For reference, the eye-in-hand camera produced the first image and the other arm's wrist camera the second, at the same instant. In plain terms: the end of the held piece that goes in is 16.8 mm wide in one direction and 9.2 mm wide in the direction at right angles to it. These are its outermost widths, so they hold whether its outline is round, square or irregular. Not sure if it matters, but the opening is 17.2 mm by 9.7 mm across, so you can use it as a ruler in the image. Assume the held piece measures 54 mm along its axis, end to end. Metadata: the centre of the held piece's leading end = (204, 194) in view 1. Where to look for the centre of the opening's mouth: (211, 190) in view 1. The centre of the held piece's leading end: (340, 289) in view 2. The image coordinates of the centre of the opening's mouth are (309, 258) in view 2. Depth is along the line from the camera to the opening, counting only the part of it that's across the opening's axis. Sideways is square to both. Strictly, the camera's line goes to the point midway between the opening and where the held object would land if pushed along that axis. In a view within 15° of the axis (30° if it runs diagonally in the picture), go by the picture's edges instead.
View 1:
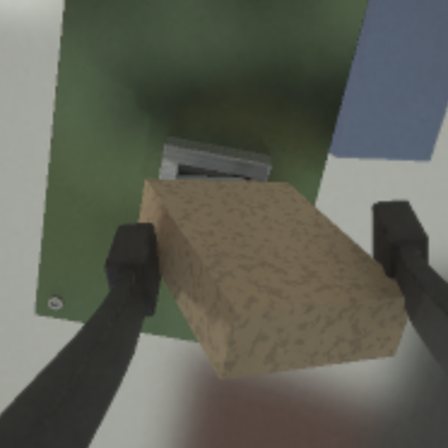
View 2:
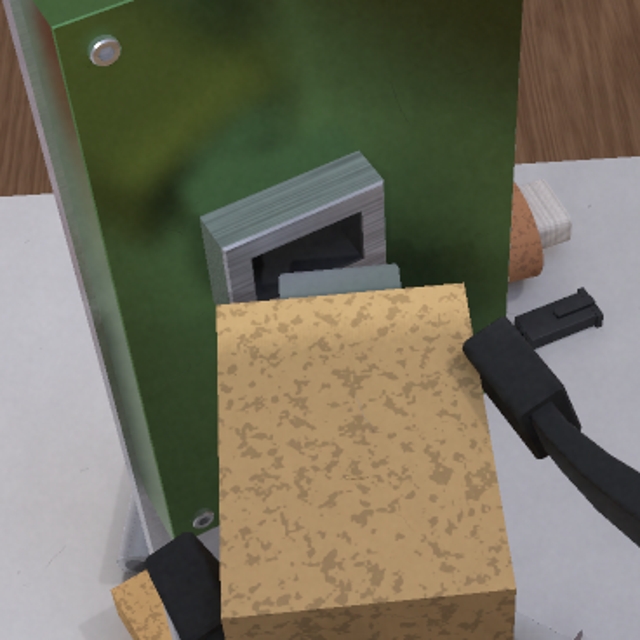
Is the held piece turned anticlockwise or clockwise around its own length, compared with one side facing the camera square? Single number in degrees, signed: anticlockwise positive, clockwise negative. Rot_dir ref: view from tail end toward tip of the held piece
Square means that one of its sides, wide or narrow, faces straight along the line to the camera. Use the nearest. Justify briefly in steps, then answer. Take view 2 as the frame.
Across its tip, its midline runs from (284, 294) to (395, 284)
Square to the camera, that would run from (284, 294) to (395, 284)
So it's rolled about 0°
=> 0

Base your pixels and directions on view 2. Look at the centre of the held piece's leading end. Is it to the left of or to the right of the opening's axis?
Right

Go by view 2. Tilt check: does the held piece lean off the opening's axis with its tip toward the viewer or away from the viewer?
Away

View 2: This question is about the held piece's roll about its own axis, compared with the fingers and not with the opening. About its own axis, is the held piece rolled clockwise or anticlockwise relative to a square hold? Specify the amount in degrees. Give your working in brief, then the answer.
Across its tip, its midline runs from (284, 294) to (395, 284)
Square in the fingers, that would run from (288, 306) to (392, 273)
So it's rolled about 18° clockwise
=> Clockwise, 18°

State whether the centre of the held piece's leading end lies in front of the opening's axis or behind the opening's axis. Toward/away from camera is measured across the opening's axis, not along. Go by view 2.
Behind

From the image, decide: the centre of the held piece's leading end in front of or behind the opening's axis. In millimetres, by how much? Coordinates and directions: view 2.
Behind, 1.6 mm

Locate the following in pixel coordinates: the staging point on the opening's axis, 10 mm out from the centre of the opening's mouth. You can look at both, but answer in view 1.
(208, 205)

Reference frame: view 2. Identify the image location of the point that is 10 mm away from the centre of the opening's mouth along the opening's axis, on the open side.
(343, 304)

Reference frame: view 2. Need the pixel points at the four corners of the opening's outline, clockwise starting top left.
(252, 259), (360, 212), (362, 258), (258, 304)

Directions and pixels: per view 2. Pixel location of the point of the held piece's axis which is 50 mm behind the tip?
(368, 601)

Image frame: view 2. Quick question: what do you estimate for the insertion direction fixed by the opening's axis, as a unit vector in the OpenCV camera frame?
[-0.51, -0.62, 0.60]

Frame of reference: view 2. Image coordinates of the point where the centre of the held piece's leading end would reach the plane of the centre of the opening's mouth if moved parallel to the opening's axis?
(318, 260)

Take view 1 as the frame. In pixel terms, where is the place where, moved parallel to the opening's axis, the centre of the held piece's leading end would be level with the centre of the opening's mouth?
(206, 184)

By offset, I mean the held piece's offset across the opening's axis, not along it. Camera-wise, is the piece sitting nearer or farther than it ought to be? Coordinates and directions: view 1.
nearer

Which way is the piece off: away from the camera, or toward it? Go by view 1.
toward
